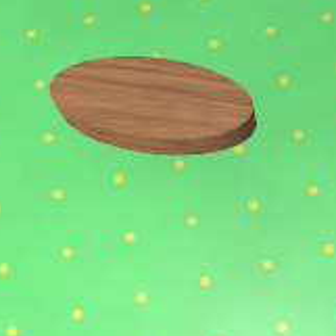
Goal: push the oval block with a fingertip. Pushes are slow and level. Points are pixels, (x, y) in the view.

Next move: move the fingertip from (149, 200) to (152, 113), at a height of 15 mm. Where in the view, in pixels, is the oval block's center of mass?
(154, 105)

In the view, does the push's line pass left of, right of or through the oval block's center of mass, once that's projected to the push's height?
Through it

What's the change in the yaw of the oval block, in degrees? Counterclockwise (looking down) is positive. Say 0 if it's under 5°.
0
